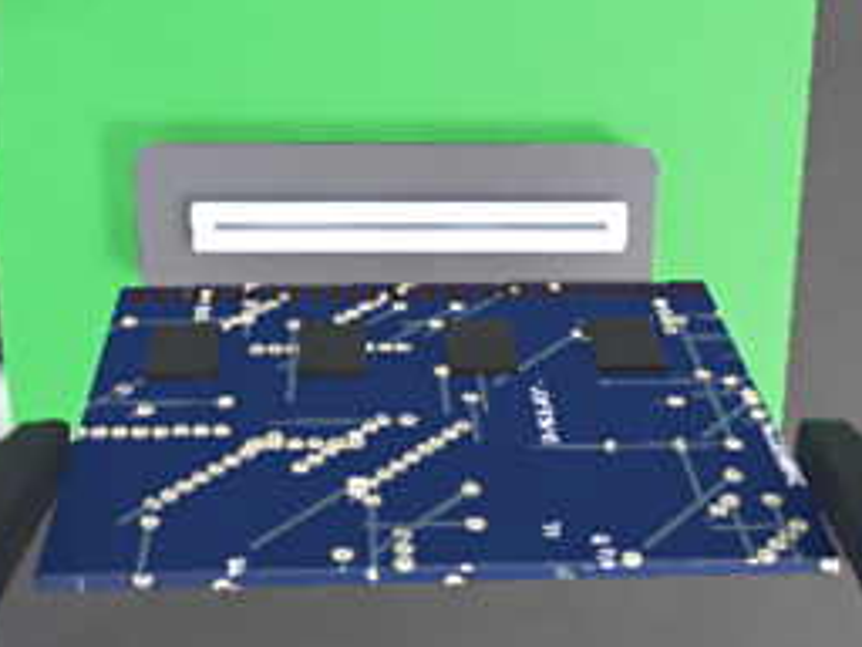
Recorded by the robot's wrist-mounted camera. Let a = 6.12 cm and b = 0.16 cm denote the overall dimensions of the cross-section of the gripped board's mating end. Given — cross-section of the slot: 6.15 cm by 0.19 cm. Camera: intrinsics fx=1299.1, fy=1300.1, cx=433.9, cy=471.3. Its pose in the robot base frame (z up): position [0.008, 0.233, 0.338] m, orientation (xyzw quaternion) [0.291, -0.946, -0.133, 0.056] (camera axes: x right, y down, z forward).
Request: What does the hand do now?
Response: Swing the gripped board's rear end 19 degrees toward the top of the picture, pivoting on its leading end. Shift the gripped board 0.001 m toward the bottom of the picture. Then slide it straight in.
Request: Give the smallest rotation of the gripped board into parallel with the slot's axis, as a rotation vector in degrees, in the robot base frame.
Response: [14, 12, 0]
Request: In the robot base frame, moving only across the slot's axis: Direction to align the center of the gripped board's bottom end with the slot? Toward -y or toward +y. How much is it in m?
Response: 0.000 m
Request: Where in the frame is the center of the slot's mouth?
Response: [410, 227]
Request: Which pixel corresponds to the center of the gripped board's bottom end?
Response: [415, 289]
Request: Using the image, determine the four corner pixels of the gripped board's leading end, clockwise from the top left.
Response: [130, 285], [694, 279], [692, 292], [132, 299]
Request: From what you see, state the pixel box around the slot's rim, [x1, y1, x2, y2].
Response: [214, 221, 604, 233]
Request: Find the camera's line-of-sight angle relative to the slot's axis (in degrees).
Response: 6
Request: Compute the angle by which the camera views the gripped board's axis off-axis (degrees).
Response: 28
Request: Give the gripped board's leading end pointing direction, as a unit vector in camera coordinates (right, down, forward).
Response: [-0.06, -0.58, 0.81]
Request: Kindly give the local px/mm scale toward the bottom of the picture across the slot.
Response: 6.6
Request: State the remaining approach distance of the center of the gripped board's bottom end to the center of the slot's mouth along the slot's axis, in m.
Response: Can't tell exactly when looking along the axis: roughly 0.058 to 0.079 m. A side view would settle it.
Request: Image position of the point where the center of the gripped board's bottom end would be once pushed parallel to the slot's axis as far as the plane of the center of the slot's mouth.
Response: [409, 224]
